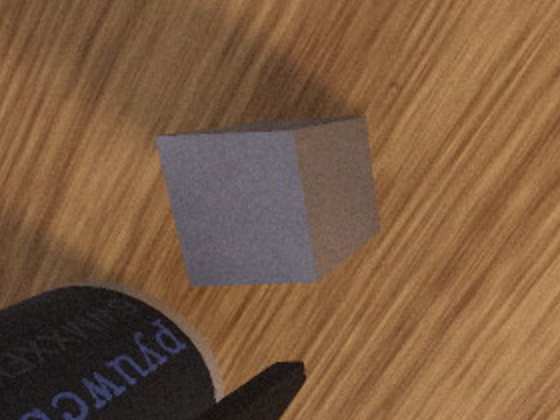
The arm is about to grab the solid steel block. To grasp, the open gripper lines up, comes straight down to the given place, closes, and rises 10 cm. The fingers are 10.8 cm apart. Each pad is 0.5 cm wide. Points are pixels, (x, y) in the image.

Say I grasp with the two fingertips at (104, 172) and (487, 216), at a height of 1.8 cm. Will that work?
Yes
